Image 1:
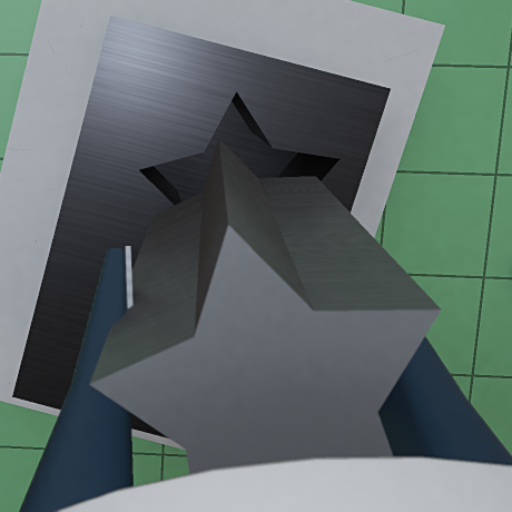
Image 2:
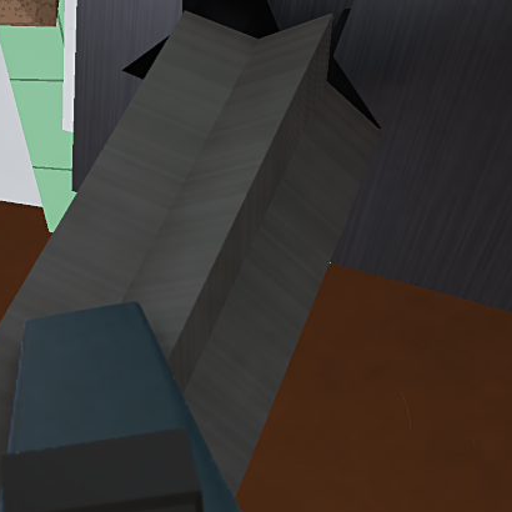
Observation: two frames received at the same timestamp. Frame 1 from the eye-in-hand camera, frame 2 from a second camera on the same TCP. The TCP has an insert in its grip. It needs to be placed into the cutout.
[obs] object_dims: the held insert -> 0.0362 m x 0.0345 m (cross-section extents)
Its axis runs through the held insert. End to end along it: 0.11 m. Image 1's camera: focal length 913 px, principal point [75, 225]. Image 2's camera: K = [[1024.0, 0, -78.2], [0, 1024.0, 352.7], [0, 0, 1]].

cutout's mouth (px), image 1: [239, 196]
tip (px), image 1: [239, 221]
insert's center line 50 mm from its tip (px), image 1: [248, 272]
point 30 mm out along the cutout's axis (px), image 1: [257, 221]
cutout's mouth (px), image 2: [251, 61]
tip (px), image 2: [263, 94]
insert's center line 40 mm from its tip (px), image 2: [175, 270]
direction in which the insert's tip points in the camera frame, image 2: [0.47, -0.75, 0.47]
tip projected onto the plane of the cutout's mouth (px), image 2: [278, 65]
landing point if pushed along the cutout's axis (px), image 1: [235, 214]
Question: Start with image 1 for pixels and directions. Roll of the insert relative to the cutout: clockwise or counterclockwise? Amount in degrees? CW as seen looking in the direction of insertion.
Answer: counterclockwise, 12°
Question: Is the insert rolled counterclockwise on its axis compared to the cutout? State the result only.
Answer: yes
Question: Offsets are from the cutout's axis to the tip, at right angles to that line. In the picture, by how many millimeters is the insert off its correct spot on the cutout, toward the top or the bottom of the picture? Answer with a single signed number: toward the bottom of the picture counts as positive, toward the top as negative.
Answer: +4 mm
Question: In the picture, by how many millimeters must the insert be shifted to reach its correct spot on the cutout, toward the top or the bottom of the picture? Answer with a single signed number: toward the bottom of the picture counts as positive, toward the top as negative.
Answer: -4 mm
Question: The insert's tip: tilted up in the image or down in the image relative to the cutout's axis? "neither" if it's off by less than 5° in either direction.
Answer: neither
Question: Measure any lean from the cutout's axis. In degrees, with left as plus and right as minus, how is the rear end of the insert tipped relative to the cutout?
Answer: +5°
